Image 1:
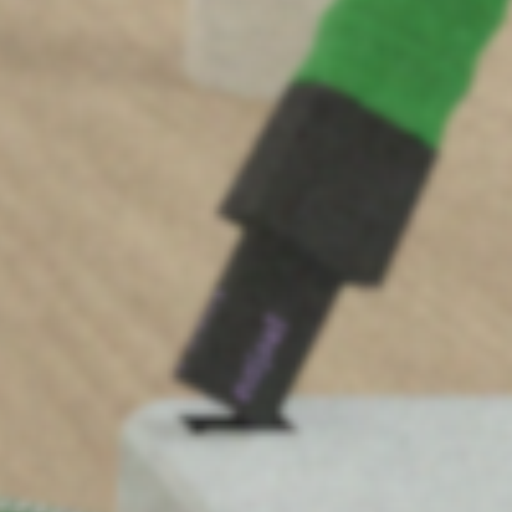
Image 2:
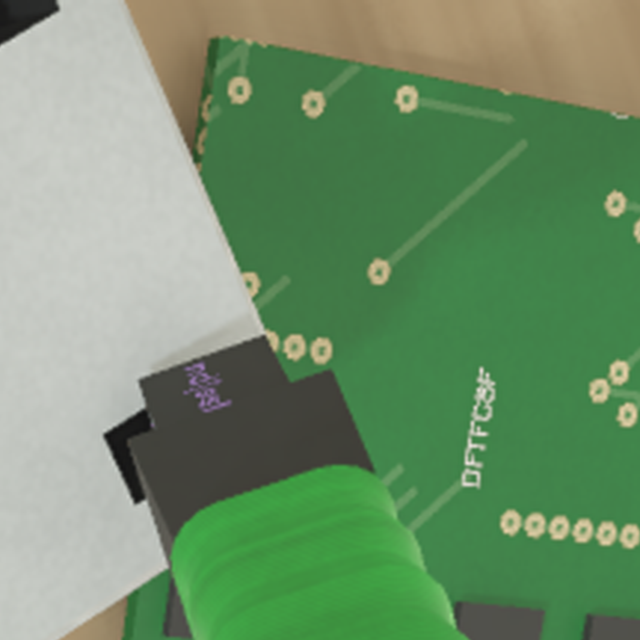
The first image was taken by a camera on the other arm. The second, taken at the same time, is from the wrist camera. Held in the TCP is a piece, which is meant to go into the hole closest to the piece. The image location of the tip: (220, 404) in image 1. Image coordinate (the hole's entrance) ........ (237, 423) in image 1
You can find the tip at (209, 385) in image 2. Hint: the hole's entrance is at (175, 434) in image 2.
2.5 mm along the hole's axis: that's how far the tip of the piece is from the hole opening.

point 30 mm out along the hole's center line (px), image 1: (267, 66)
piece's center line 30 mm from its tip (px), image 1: (381, 80)
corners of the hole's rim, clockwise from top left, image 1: (174, 414), (281, 412), (301, 432), (192, 434)
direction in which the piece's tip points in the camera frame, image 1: [-0.45, 0.88, 0.12]
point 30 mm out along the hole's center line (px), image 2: (452, 459)
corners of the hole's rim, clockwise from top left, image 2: (102, 434), (214, 362), (246, 434), (135, 506)
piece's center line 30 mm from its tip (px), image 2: (305, 603)
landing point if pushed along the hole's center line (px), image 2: (189, 384)
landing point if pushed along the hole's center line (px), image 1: (218, 432)
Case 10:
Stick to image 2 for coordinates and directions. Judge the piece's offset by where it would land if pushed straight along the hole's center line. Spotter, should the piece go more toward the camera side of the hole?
Yes
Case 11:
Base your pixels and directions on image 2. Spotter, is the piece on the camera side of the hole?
No
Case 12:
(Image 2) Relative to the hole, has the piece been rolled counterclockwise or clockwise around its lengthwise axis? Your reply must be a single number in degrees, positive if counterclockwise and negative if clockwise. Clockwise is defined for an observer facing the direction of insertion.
-3
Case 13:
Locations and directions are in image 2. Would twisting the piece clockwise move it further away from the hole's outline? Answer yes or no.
Yes
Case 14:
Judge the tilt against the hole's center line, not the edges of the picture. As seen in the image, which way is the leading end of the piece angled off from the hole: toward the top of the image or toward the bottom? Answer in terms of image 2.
top
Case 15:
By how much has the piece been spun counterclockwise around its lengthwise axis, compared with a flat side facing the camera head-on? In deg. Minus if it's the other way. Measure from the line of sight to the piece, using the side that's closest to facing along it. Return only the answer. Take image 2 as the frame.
-6
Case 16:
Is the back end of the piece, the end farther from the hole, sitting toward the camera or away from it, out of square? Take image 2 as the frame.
Toward the camera
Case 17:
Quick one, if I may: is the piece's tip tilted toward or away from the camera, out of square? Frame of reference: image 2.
Away
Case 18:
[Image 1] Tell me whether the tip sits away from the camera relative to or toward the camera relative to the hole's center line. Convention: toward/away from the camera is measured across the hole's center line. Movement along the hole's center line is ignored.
toward
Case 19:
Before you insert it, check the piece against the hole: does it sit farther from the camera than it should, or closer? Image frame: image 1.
Closer
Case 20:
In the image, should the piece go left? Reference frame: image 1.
No
